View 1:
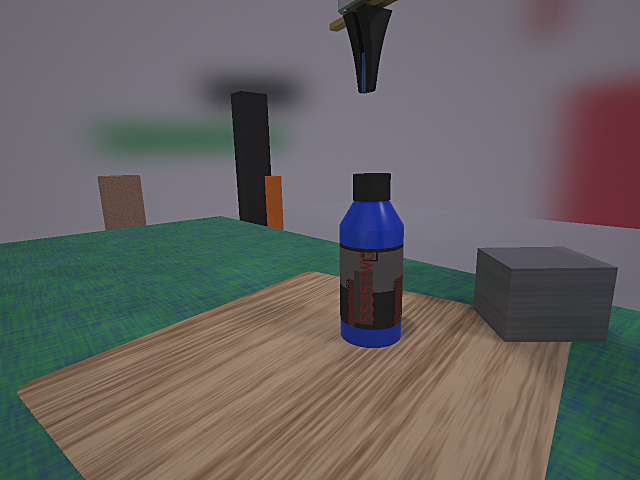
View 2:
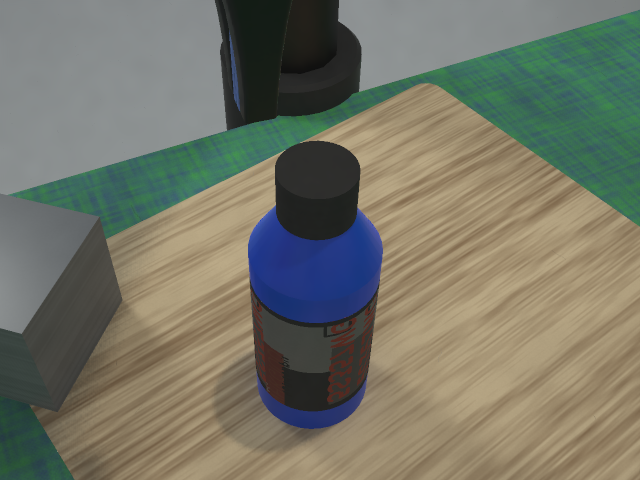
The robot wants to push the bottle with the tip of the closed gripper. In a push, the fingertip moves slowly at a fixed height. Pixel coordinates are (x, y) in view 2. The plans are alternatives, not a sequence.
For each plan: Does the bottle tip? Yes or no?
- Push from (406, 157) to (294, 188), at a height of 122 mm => Yes
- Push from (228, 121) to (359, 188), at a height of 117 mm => Yes
